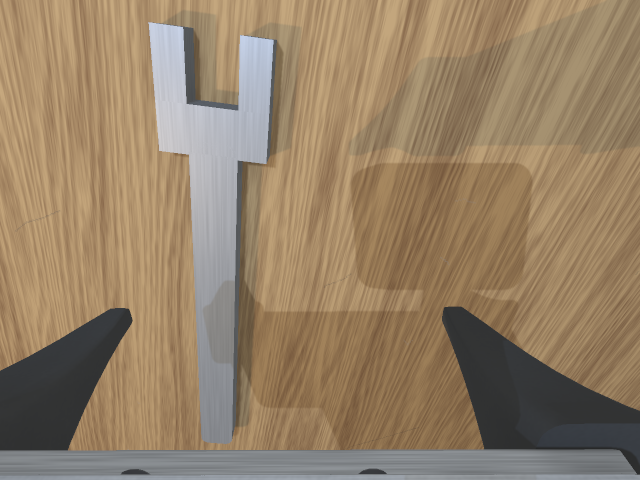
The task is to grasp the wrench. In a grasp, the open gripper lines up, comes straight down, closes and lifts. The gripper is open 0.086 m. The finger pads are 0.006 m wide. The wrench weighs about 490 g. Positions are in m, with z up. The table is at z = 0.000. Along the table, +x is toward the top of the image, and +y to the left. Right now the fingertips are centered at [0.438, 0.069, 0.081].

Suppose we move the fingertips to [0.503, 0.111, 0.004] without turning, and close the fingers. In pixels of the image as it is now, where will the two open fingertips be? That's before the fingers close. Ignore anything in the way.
[71, 42] and [299, 40]

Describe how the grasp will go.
It swings in the fingers, since they grip too far from its center of mass.

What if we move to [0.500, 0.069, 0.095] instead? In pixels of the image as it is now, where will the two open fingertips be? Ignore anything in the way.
[0, 73] and [527, 69]

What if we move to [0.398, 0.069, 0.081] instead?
[160, 409] and [423, 409]
